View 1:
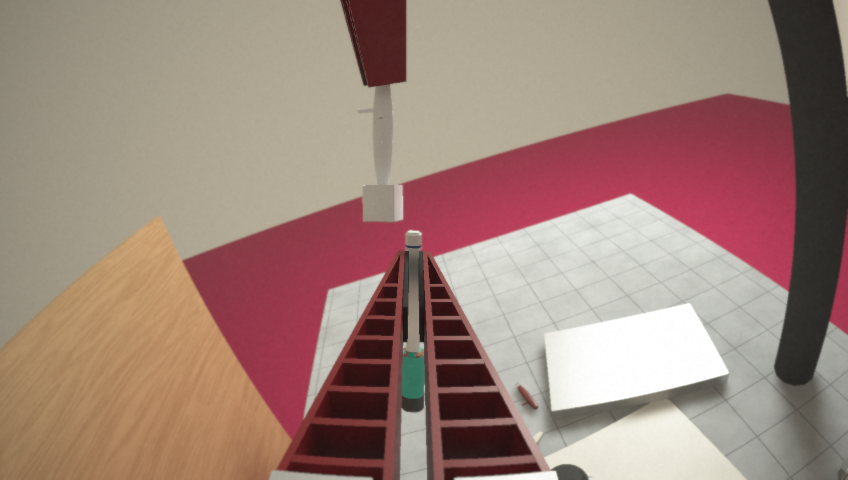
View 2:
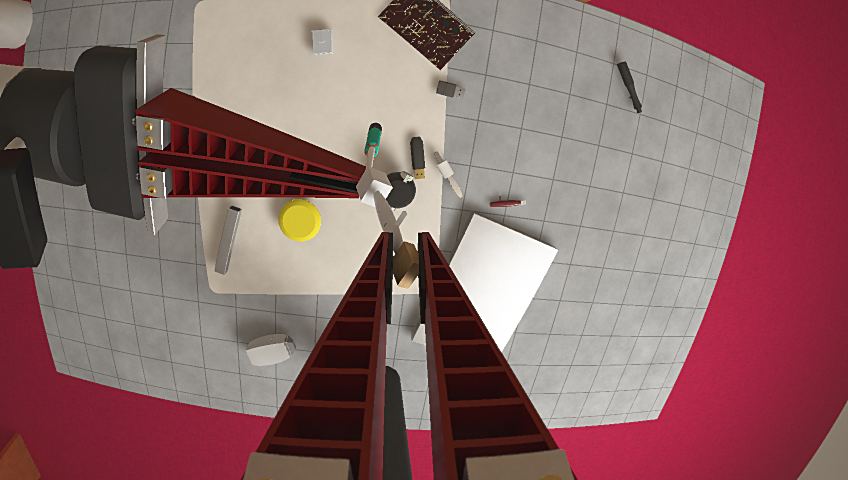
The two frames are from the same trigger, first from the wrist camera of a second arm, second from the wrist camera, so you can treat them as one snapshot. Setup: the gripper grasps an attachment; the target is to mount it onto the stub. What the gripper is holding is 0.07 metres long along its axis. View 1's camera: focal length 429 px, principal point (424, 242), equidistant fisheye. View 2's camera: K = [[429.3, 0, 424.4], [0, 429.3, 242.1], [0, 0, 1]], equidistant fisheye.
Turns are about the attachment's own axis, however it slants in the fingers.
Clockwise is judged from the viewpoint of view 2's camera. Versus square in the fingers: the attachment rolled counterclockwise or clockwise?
clockwise
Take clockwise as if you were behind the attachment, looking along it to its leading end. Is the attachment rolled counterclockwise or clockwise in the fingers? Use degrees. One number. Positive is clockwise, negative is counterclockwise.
32
